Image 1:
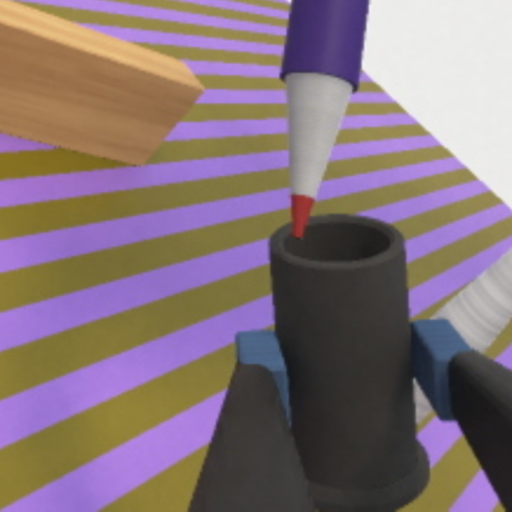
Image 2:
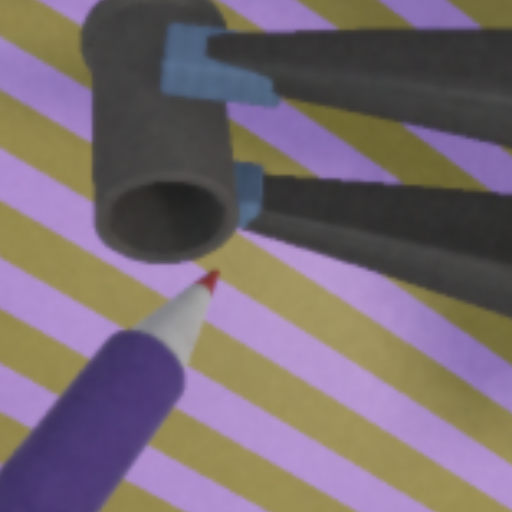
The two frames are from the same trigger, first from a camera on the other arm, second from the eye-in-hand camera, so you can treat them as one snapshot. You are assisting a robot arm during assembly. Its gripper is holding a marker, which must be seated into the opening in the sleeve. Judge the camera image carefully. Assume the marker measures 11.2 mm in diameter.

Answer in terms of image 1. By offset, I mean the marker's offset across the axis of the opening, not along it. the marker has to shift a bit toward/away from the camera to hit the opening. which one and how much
away, 7.4 mm
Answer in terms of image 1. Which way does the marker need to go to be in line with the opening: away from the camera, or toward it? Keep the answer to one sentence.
It needs to go away from the camera.
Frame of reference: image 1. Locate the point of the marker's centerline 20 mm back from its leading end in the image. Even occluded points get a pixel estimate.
(317, 95)
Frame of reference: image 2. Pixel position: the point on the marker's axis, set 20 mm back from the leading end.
(149, 360)
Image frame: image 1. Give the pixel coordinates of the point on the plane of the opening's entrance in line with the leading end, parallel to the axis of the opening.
(298, 261)
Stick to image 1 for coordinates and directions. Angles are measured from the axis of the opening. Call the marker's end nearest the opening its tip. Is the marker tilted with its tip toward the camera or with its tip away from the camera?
It's tilted 31° with its tip toward the camera.
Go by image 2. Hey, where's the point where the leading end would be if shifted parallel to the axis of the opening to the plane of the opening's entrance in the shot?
(214, 251)
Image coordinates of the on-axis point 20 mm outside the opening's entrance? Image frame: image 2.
(173, 355)
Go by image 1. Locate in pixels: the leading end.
(296, 237)
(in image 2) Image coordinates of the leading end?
(215, 272)
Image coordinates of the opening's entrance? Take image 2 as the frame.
(166, 222)
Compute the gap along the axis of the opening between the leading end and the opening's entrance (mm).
3.4 mm
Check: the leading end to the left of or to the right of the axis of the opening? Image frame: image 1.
Left
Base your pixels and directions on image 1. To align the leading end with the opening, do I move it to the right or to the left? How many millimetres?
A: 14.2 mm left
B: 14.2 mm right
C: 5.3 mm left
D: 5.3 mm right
D
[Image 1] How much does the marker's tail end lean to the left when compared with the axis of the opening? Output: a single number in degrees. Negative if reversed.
-12
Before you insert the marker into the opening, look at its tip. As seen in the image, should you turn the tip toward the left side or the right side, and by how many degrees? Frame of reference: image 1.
The right side, 12 degrees
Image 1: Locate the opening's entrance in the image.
(335, 238)
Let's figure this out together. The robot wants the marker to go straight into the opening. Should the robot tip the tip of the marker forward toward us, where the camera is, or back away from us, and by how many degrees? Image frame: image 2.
Forward toward us, 21 degrees.
